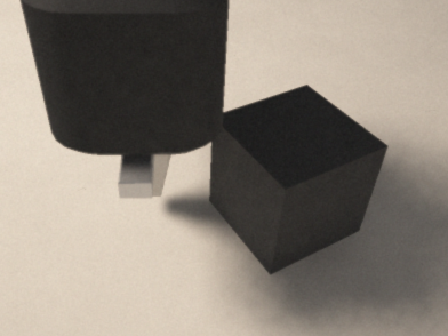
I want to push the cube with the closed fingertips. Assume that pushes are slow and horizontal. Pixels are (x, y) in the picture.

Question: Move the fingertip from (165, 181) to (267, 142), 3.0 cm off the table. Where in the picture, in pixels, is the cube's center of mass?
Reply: (289, 176)

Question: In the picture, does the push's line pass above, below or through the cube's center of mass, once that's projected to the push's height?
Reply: Above it

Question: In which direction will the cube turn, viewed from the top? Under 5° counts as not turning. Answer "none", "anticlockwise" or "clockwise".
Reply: clockwise
